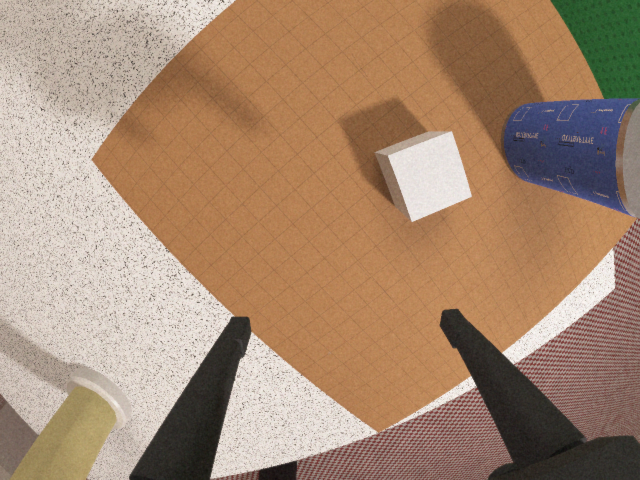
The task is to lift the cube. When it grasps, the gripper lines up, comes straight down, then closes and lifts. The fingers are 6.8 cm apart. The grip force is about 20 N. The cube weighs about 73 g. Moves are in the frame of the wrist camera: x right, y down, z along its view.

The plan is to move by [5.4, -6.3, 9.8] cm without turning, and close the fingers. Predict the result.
It's held firmly, and lifts cleanly.

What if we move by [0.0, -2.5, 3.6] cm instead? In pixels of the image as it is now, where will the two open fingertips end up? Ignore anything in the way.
[266, 249] and [413, 246]

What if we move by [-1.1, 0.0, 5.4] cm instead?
[252, 297] and [383, 294]
